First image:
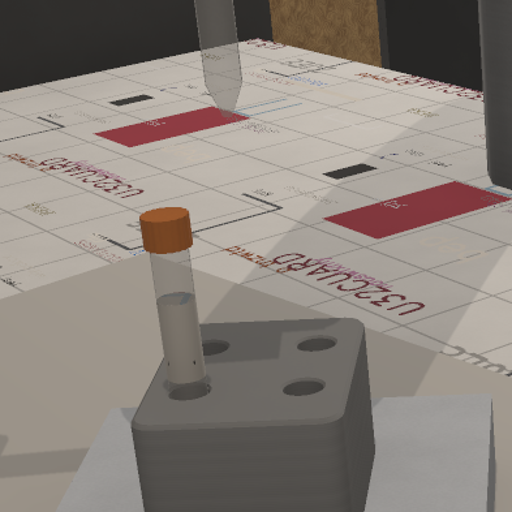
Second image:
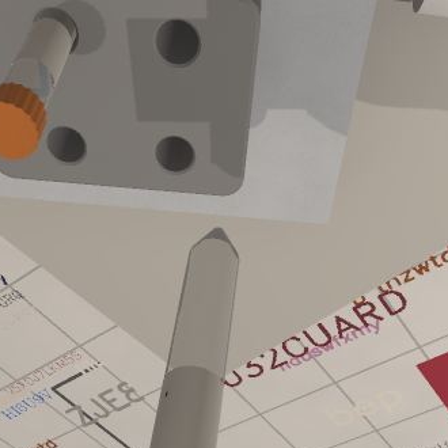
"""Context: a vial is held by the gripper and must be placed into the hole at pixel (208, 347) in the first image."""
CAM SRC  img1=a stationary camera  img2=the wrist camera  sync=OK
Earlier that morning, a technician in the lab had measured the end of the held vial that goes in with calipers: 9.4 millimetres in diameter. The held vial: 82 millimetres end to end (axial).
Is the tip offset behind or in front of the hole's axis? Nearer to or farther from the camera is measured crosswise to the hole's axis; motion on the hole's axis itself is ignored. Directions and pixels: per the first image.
behind
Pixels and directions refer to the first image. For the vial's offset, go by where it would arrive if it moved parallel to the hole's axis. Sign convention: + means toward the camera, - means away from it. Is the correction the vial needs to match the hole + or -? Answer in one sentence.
The correction is +.
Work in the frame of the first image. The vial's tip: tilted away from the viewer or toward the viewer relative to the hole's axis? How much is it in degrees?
3° away
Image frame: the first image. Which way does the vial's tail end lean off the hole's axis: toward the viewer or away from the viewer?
toward
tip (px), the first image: (228, 116)
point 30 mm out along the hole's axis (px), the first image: (193, 238)
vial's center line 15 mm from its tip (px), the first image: (220, 57)
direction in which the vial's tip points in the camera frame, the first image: [0.07, 0.87, 0.48]
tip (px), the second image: (218, 232)
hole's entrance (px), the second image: (176, 43)
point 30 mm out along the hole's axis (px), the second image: (164, 105)
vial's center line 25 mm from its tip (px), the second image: (203, 320)
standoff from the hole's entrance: 58 mm
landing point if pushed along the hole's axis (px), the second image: (229, 90)
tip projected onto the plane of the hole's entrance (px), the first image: (253, 327)
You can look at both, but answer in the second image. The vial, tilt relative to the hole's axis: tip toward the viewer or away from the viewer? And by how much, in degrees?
0°
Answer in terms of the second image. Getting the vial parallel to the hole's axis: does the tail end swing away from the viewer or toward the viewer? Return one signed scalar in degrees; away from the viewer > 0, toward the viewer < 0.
0
